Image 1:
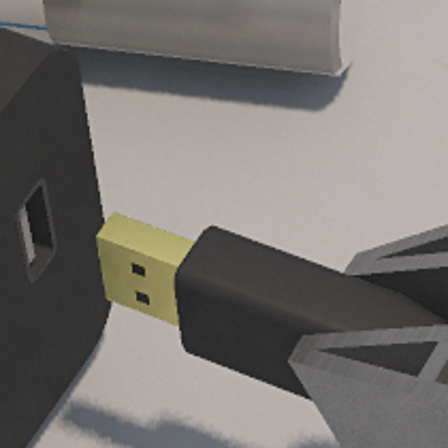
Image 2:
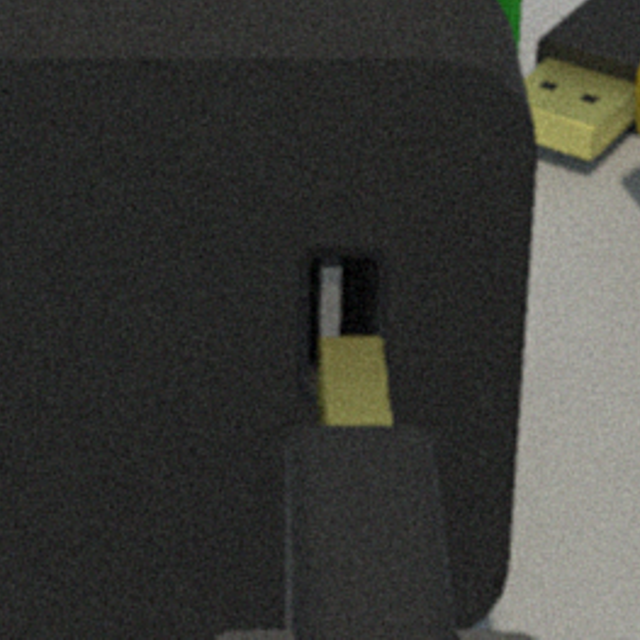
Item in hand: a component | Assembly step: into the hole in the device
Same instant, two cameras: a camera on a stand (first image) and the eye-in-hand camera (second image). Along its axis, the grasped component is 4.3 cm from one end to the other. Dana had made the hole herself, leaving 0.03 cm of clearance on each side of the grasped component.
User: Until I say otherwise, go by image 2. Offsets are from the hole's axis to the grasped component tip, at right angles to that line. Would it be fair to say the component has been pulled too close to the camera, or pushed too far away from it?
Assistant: pulled
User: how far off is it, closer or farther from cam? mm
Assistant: closer, 0.7 mm
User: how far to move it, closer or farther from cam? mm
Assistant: farther, 0.7 mm
